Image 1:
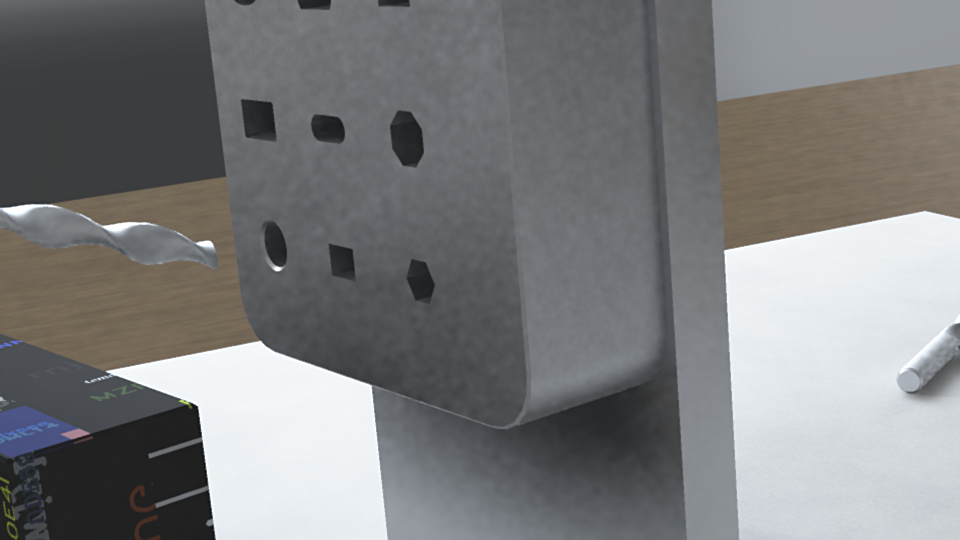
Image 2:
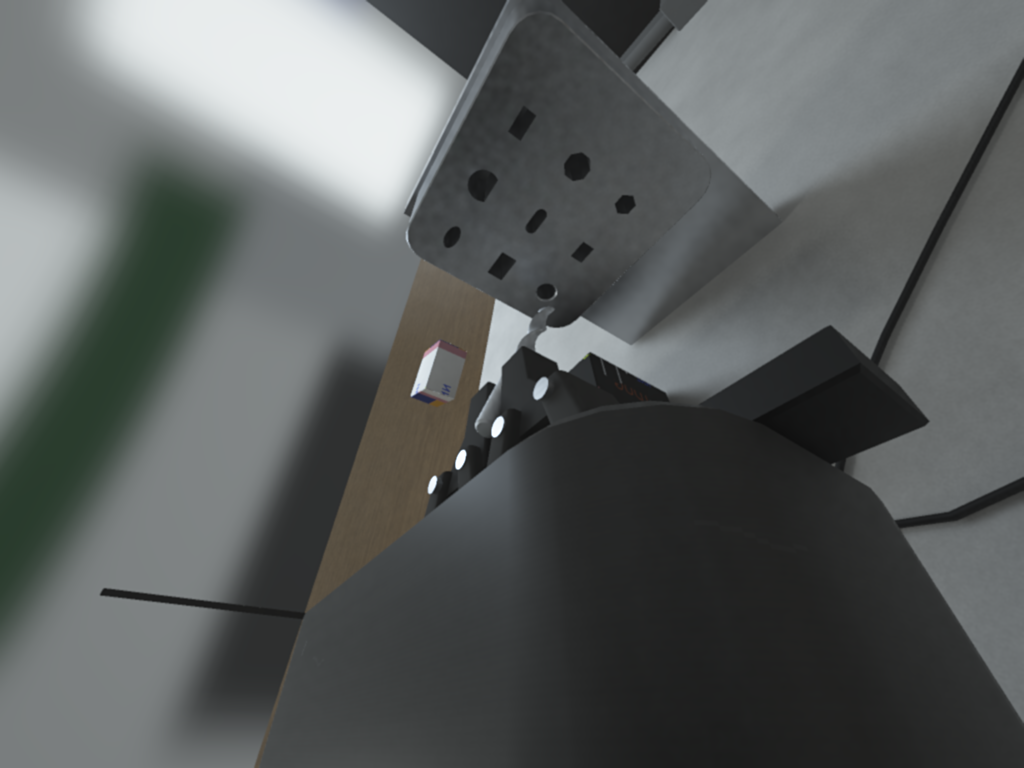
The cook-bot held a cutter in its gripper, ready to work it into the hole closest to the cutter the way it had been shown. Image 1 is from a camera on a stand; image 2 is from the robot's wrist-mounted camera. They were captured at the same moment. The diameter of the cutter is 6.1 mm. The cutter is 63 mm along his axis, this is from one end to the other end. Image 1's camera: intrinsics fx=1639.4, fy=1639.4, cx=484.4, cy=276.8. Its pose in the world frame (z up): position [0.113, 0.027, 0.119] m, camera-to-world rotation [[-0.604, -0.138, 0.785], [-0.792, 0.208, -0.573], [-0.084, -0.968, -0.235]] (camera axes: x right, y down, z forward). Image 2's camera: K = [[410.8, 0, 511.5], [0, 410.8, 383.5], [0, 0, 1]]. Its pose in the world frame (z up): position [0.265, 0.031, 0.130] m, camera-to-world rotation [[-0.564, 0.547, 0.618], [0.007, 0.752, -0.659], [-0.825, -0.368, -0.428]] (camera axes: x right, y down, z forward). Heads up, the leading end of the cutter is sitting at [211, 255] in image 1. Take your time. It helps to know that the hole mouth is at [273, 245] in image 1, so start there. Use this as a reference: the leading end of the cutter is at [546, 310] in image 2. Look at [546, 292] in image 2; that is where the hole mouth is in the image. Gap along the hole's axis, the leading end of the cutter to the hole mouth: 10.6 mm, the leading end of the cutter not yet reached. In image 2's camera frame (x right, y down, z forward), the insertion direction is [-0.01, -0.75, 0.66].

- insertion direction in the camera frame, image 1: [0.79, -0.21, 0.57]
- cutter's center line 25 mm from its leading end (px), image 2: [528, 346]
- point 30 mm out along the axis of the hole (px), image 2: [552, 349]
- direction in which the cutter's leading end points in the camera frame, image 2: [0.29, -0.58, 0.77]
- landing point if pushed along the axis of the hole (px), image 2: [544, 292]
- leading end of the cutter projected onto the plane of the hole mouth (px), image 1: [272, 241]

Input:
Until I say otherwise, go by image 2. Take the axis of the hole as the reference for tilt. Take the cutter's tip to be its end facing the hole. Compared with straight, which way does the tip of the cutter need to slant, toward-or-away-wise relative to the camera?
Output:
Toward the camera

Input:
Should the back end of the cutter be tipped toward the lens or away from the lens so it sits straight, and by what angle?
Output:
Away from the lens, 14.0°

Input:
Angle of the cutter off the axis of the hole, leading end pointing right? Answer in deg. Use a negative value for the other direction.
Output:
+15.2

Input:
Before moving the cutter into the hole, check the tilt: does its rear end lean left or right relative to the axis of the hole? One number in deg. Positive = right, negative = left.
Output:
-15.2

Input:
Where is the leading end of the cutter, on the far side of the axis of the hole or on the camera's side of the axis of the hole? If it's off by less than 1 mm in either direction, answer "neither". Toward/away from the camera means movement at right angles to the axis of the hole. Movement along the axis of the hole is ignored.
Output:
neither

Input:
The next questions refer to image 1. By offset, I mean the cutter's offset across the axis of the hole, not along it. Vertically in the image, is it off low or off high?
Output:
High

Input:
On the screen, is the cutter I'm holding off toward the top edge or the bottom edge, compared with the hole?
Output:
top
